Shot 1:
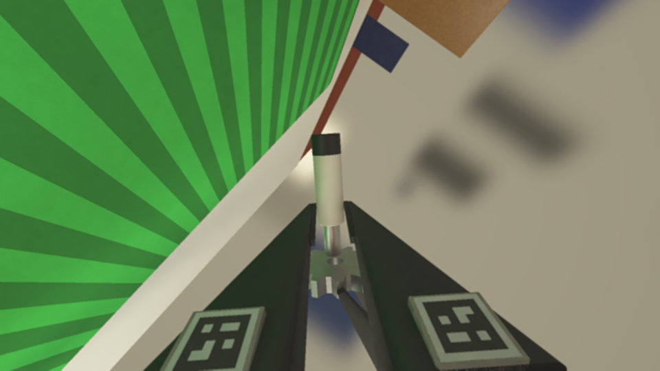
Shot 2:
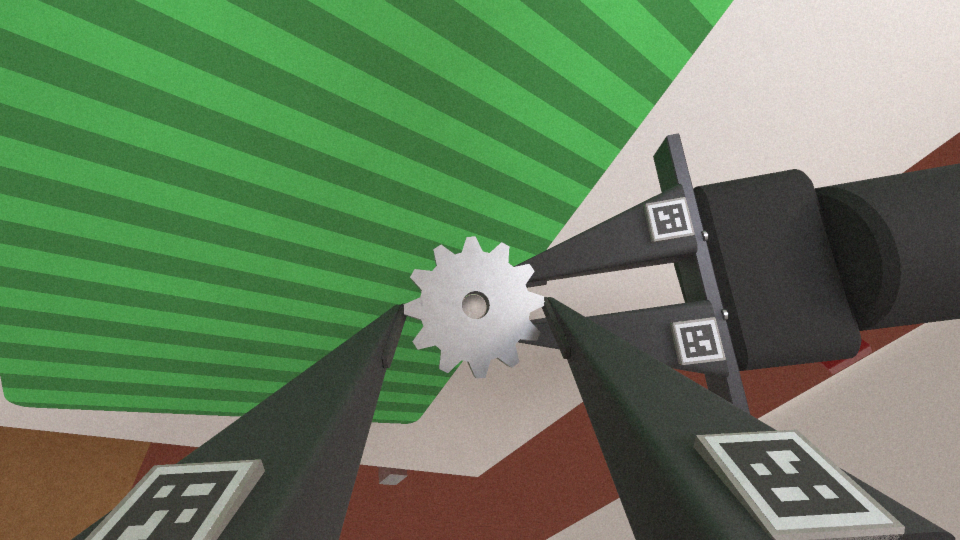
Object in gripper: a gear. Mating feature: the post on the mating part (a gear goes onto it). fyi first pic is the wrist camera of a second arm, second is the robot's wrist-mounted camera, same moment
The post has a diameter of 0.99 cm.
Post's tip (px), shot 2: (473, 306)
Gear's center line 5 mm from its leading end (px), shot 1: (335, 269)
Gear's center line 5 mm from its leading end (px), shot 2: (474, 305)
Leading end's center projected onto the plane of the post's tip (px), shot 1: (334, 252)
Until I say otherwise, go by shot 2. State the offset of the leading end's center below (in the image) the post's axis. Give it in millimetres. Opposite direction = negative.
+0.6
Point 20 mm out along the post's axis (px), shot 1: (335, 282)
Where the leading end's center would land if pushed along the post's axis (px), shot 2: (473, 308)
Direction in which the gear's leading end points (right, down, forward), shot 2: [-0.12, 0.19, 0.97]
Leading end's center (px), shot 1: (334, 261)
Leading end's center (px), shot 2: (473, 307)
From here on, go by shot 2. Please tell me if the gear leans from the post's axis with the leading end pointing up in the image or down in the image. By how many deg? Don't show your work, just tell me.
Down, 1 degree
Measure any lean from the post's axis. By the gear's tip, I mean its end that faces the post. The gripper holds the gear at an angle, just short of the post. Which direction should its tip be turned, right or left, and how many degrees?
Right, 6 degrees
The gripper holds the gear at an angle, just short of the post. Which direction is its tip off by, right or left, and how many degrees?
Left, 6 degrees
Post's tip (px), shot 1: (333, 252)
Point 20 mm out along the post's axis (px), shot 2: (473, 302)
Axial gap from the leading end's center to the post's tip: 5.6 mm
